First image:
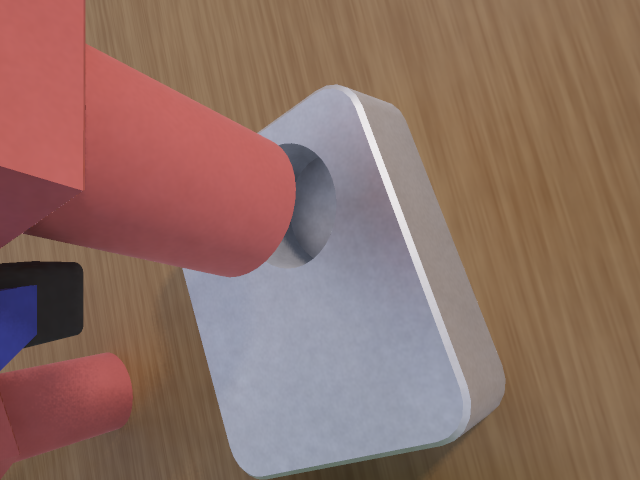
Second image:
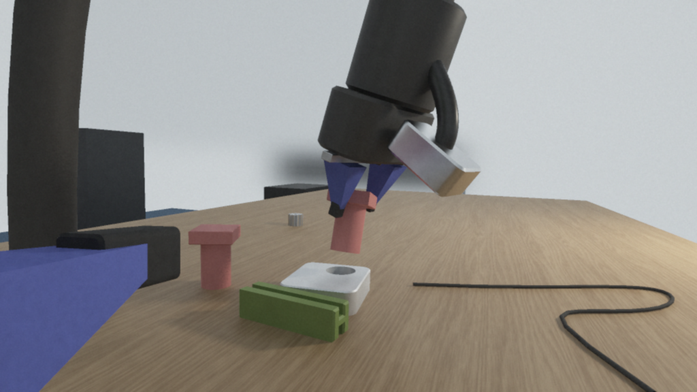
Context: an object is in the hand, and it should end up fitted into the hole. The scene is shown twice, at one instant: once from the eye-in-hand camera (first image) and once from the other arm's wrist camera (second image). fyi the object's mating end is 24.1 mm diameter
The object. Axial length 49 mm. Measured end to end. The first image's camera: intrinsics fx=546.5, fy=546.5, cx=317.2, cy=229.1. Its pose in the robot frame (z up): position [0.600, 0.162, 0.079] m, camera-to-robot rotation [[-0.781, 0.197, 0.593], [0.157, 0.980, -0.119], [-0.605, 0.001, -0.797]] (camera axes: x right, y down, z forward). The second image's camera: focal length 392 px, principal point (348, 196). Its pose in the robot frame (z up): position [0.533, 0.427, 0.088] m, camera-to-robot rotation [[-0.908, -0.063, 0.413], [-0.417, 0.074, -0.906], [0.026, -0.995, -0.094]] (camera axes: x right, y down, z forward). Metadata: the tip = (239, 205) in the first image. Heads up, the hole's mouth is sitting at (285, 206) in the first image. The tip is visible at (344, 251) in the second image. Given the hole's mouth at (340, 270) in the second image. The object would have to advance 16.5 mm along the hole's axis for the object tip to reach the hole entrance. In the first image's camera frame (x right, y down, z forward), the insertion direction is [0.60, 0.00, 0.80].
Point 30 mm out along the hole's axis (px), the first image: (156, 199)
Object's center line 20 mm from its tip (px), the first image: (137, 169)
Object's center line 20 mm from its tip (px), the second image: (348, 226)
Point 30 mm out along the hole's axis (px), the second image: (341, 234)
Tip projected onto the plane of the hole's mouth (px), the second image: (344, 271)
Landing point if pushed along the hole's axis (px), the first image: (301, 208)
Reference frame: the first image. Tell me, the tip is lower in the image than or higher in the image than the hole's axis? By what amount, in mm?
0.4 mm lower
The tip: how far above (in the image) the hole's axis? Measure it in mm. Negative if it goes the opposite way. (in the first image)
-0.4
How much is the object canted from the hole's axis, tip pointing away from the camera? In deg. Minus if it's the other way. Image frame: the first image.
-1.4
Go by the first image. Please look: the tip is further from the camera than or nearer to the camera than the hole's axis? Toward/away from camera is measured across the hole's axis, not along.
Nearer
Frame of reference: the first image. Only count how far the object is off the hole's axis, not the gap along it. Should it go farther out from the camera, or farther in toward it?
Farther out from the camera, 4.2 mm.
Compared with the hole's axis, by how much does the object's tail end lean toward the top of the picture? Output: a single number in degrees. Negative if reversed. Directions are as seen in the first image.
12.8
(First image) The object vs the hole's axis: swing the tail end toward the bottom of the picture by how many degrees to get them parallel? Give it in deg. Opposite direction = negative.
12.8
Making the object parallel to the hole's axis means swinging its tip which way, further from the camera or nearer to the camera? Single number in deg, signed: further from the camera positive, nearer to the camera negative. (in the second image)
10.7
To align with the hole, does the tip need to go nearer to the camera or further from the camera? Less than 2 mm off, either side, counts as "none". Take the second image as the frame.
Further
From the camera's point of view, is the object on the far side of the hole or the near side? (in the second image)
The near side
